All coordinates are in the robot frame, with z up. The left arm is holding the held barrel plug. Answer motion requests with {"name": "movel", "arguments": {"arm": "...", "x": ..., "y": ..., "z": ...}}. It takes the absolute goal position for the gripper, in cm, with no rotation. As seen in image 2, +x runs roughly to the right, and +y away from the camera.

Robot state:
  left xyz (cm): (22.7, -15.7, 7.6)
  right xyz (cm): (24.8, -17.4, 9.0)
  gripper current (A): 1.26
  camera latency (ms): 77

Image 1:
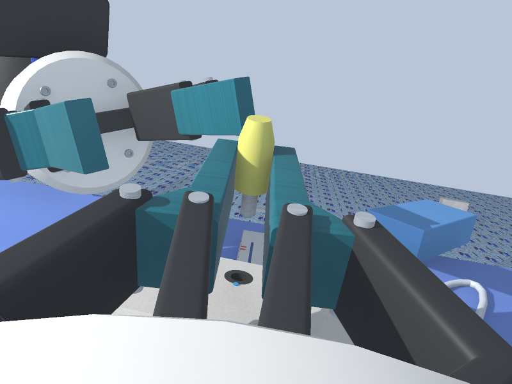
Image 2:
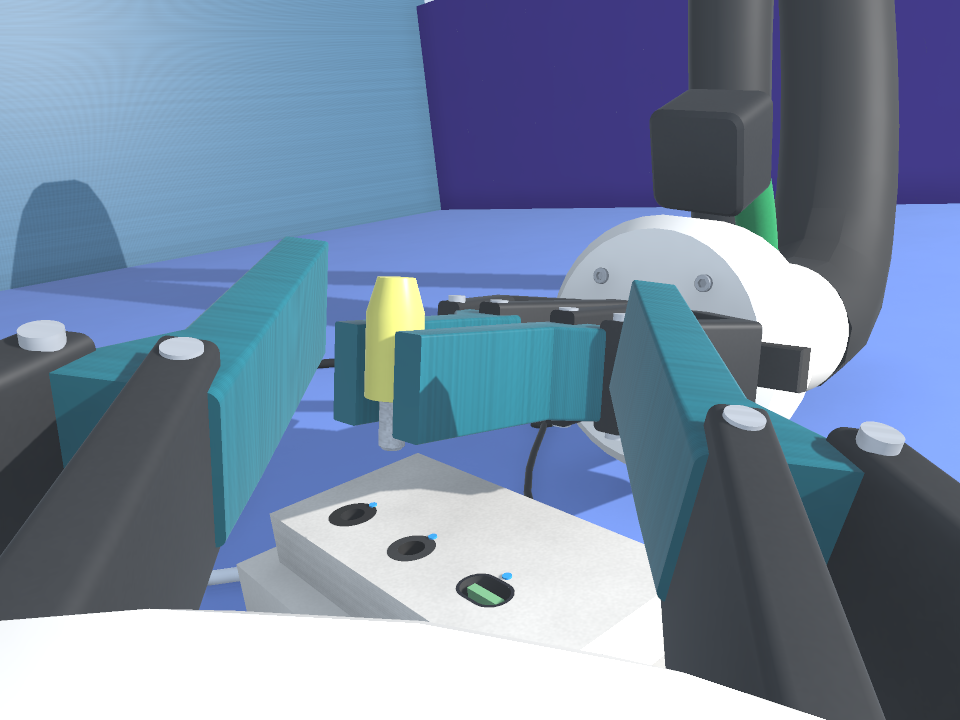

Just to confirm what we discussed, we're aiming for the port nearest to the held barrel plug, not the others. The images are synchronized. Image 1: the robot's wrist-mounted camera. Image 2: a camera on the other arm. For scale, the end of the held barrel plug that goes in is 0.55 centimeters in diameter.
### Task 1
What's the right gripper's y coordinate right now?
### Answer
-17.4

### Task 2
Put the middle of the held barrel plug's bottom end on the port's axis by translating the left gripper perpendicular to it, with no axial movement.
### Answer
{"name": "movel", "arguments": {"arm": "left", "x": 22.8, "y": -15.6, "z": 7.6}}
